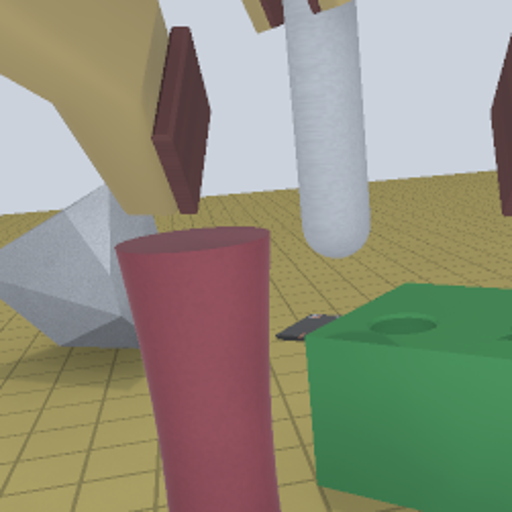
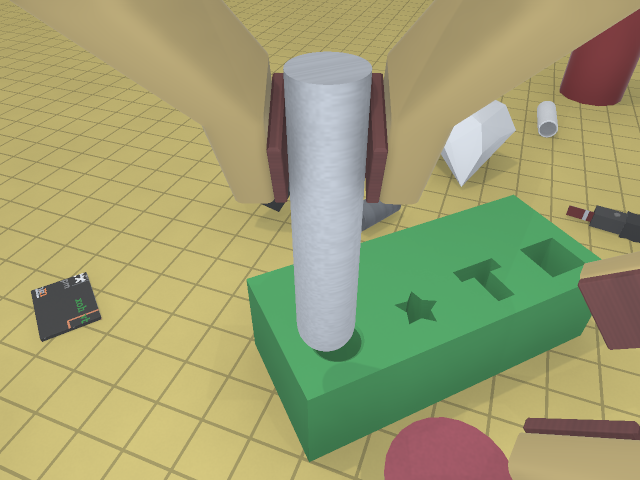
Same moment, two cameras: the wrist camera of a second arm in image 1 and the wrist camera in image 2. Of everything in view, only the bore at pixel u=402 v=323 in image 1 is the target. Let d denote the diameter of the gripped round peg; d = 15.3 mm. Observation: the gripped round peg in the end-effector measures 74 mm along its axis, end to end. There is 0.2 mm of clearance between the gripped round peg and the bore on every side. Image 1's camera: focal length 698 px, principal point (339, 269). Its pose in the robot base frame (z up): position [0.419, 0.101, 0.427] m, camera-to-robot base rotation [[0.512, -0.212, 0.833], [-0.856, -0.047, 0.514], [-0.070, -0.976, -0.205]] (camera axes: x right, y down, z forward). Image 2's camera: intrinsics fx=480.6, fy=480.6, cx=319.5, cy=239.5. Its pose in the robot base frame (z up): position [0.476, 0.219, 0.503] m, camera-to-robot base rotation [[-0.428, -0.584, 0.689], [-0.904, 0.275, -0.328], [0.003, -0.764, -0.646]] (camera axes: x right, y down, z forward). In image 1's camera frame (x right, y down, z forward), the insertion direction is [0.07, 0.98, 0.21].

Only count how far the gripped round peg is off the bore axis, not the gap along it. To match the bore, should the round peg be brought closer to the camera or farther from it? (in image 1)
Farther

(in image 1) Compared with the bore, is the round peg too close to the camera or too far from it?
Too close
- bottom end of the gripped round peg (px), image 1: (338, 257)
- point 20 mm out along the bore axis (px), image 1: (398, 239)
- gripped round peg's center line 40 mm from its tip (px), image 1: (324, 72)
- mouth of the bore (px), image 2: (337, 339)
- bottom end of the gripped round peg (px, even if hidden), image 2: (325, 339)
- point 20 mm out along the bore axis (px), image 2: (338, 295)
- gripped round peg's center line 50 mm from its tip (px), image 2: (326, 185)
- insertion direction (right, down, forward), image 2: [0.00, 0.76, 0.65]
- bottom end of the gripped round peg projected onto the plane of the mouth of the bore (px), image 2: (325, 377)
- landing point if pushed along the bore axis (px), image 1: (344, 333)

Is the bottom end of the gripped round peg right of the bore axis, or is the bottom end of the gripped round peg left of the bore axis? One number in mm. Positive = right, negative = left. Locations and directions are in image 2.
-3.3

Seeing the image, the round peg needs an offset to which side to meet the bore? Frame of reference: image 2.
The right

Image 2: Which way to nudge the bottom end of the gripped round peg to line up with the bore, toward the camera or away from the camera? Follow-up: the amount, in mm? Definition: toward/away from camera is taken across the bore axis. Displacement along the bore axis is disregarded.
away, 14.2 mm
